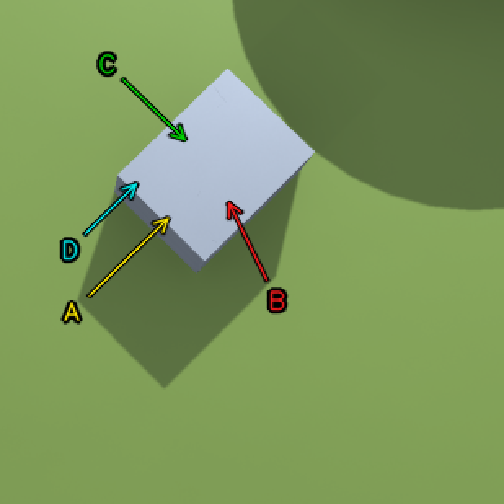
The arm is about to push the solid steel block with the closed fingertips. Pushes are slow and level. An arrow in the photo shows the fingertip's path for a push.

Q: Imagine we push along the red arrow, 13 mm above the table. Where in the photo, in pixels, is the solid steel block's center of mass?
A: (211, 172)

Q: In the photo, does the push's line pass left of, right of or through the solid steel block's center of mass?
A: Through it

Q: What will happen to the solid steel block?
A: It slides along with almost no turn.
